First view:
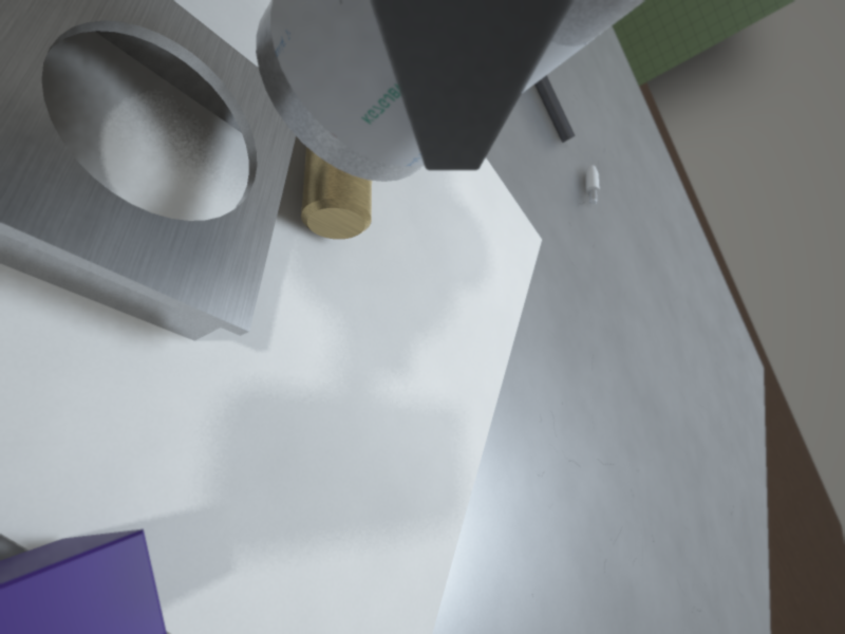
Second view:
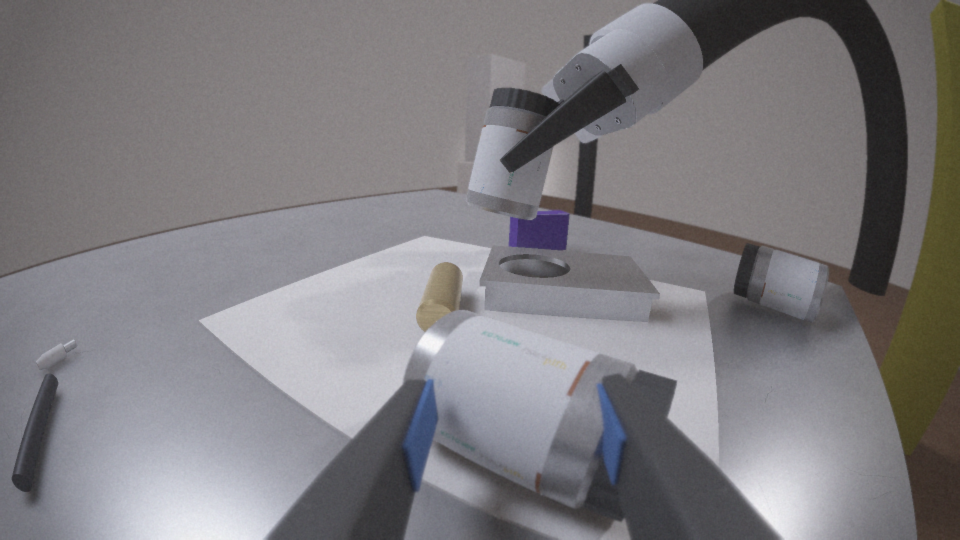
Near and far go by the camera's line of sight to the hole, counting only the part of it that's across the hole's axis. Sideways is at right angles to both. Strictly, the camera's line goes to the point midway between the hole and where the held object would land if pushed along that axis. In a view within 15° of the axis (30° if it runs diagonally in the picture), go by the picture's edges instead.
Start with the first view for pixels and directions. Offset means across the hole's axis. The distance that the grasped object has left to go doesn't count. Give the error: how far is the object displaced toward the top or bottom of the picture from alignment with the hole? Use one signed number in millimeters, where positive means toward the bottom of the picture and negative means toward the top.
+21 mm

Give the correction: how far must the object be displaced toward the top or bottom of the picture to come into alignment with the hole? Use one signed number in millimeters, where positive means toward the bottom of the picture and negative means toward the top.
-21 mm

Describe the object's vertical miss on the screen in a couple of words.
Too far down

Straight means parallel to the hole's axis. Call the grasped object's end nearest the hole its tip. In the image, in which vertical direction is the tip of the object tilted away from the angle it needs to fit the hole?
Down

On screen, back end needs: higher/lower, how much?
Lower, 7°

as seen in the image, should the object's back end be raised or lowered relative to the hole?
it should be lowered.

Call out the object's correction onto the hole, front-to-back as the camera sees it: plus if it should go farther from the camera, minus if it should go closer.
-15 mm

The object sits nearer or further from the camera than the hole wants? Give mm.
Further, 15 mm.

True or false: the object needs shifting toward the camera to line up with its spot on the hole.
True

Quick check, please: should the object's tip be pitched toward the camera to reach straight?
Yes
